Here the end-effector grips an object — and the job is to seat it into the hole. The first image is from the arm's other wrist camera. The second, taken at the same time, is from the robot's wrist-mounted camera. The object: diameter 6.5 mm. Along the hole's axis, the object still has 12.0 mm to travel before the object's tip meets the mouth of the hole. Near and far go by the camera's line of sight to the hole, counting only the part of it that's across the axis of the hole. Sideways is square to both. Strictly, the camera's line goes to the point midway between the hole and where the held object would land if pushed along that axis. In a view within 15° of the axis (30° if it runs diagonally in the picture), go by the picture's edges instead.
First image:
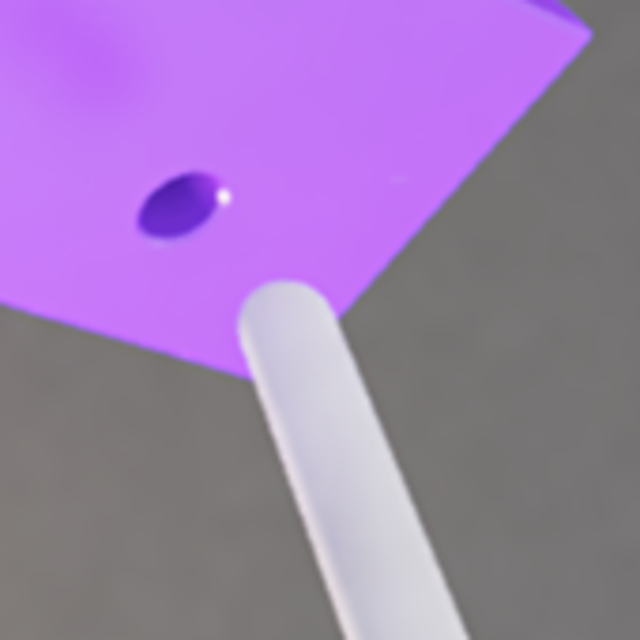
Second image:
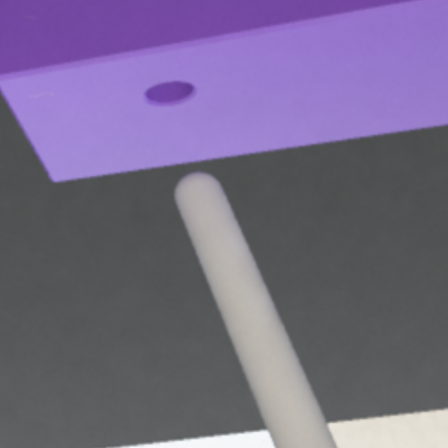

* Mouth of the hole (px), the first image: (182, 209)
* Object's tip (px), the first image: (274, 294)
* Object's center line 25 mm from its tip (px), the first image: (389, 593)
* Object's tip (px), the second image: (191, 176)
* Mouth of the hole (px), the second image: (169, 94)
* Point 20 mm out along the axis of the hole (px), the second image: (193, 226)
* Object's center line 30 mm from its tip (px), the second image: (279, 384)
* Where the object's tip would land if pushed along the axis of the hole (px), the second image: (177, 100)
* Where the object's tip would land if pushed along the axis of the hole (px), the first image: (193, 184)

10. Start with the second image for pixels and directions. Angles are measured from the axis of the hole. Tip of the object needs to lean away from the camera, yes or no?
No

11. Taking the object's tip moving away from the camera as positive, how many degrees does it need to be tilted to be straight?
-8°

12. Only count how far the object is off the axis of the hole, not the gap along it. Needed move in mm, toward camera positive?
2.3 mm

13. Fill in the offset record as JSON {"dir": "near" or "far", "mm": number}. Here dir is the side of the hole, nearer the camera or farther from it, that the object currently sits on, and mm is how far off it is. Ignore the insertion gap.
{"dir": "far", "mm": 2.3}

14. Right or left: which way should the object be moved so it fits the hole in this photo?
left

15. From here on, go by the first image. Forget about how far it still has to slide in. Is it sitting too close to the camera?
Yes
